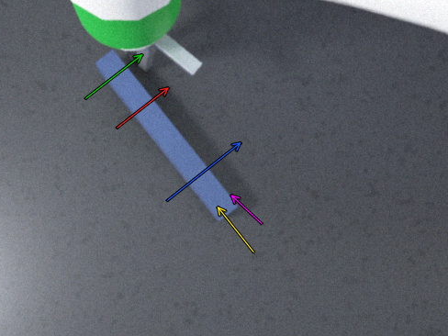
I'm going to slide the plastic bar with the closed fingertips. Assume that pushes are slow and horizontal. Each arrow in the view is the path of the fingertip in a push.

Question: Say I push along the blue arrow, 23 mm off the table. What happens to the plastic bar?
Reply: It slides, and turns counterclockwise by about 35° (seen from above).
